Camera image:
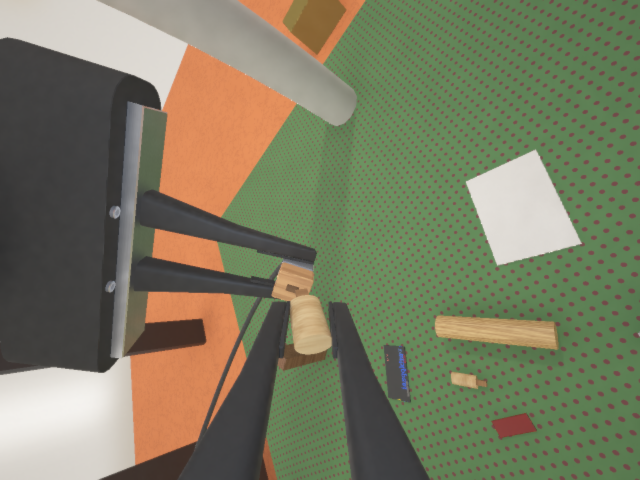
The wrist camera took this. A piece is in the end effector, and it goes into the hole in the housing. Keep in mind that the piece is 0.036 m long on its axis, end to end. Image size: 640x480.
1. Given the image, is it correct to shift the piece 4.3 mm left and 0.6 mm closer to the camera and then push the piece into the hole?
Not yet. Swing the piece's rear end 9 deg left, pivoting on its leading end. Roll it 23 deg clockwise, as seen from its rear end. Then make that move, and guide it straight in.
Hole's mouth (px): (292,288)
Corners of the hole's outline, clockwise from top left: (287,283), (299,287), (297,294), (285,290)
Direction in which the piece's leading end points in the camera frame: [-0.19, -0.34, 0.92]
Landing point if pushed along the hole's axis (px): (301,291)
